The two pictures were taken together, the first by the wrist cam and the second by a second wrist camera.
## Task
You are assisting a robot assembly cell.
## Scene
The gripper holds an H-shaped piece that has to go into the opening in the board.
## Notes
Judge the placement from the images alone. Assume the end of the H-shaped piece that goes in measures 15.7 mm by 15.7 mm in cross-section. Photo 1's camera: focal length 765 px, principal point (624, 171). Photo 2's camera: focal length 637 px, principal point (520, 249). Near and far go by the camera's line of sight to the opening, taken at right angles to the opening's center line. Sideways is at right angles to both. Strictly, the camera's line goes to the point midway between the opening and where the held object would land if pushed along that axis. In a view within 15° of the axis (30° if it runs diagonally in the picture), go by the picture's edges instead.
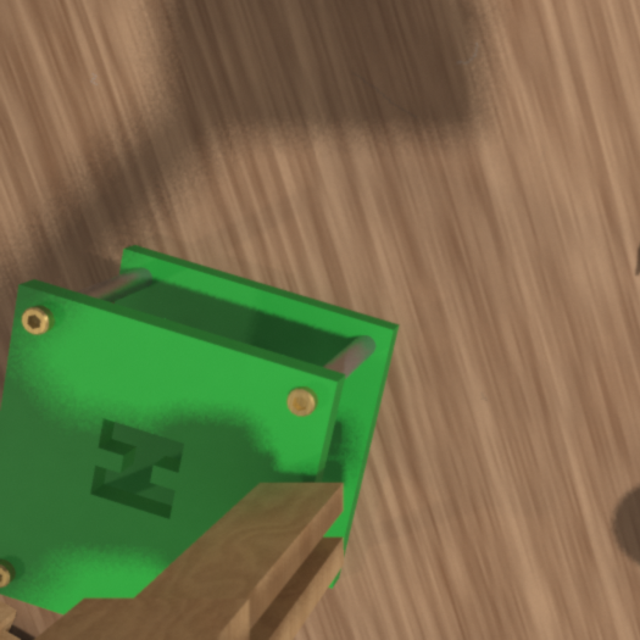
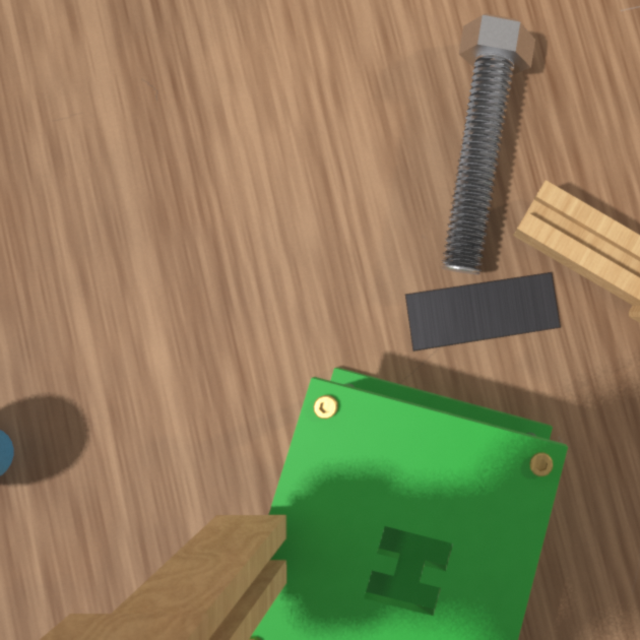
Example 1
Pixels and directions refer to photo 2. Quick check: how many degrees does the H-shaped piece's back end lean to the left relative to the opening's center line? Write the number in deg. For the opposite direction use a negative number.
1

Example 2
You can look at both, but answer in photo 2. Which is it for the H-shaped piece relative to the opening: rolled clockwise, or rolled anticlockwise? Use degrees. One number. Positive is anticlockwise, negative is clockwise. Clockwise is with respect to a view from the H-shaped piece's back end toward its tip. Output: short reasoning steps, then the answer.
Across its tip, its midline runs from (217, 548) to (286, 549)
Matched to the opening, that would run from (218, 539) to (284, 558)
So it's rolled about 16° anticlockwise
Final answer: 16

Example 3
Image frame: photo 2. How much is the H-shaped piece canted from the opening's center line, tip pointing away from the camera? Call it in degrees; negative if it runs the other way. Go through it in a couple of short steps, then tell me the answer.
If it were straight, the H-shaped piece would be seen about 25° from end-on
It's seen about 33° from end-on
Its back end leans 33 - 25 = 8° further from the camera, so its tip points nearer to the camera
Final answer: -8
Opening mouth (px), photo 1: (136, 469)
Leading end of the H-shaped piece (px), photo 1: (301, 523)
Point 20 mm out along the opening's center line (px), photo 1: (53, 531)
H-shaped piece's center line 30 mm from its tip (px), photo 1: (218, 620)
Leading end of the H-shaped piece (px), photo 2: (251, 549)
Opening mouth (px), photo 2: (408, 570)
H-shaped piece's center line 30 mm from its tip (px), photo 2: (181, 631)
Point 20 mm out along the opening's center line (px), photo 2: (400, 609)
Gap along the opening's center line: 3.6 mm
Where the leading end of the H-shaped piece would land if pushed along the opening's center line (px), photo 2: (256, 543)
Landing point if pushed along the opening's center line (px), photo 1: (311, 512)
